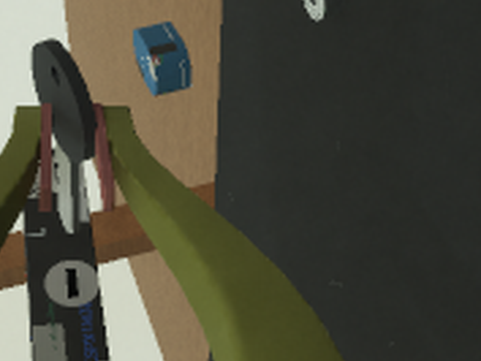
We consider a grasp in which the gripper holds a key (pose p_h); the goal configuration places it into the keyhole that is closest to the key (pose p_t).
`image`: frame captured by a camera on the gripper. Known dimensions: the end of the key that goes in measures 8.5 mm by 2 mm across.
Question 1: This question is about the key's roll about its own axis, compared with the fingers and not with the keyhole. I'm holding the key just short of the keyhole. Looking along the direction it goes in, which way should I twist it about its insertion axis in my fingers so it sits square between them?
Clockwise
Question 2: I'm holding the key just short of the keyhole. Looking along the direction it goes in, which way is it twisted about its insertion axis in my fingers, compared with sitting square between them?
Counterclockwise
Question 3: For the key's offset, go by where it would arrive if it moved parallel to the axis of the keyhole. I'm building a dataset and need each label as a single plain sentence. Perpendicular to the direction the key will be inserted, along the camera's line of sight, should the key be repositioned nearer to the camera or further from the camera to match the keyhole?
It should be repositioned further from the camera.
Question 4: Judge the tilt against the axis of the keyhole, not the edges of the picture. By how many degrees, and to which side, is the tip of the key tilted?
1.7° to the right
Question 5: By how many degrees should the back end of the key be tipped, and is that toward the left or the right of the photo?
1.7°, toward the right.
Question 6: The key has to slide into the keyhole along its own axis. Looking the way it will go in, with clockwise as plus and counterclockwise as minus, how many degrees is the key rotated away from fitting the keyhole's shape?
-20.6°
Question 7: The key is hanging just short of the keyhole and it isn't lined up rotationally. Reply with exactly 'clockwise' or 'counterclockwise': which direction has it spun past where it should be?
counterclockwise
